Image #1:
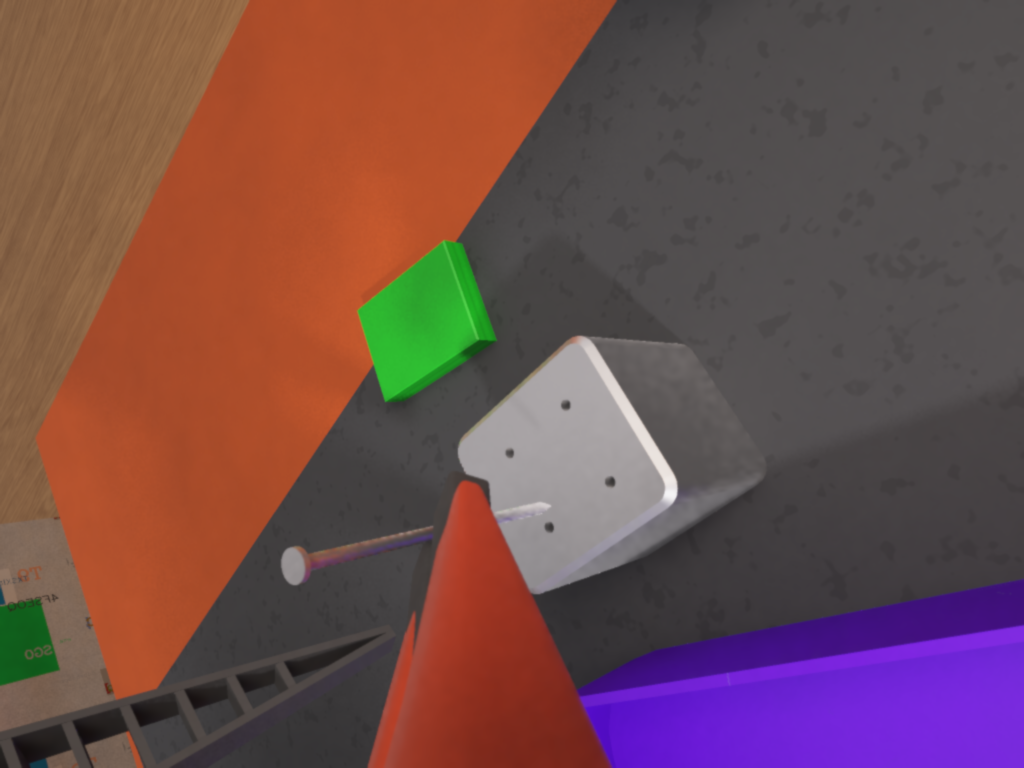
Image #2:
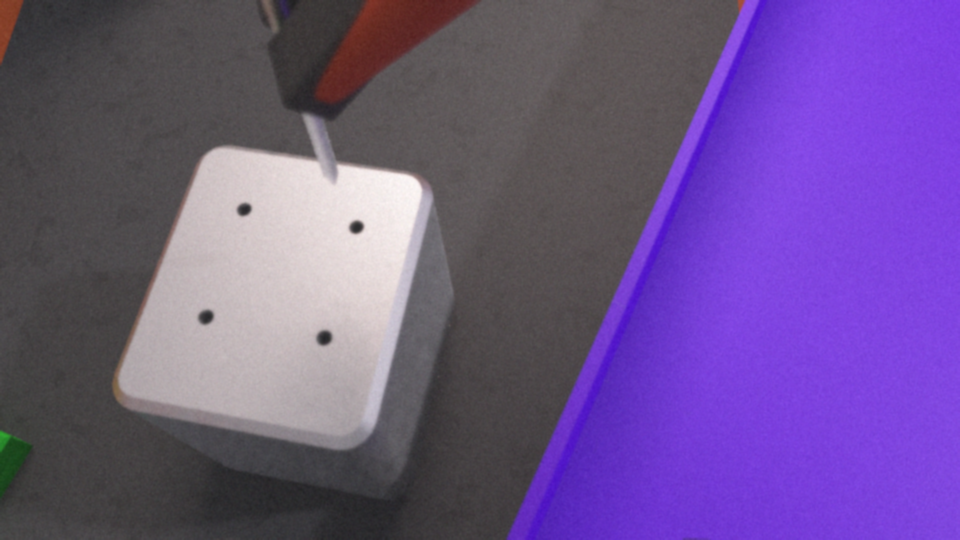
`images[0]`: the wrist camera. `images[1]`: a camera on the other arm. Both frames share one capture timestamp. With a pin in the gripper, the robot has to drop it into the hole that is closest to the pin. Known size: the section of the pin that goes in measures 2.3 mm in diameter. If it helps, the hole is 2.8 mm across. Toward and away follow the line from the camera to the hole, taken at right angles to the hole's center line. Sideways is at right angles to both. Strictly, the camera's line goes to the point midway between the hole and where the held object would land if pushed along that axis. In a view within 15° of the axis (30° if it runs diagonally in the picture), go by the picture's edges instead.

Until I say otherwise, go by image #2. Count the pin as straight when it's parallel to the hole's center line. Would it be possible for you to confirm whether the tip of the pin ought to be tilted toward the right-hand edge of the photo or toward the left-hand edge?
It ought to be tilted toward the right-hand edge.
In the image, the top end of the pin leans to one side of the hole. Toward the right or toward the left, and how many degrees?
Toward the right, 3°
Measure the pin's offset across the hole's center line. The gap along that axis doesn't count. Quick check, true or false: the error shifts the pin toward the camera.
True
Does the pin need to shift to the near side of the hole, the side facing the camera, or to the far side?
far
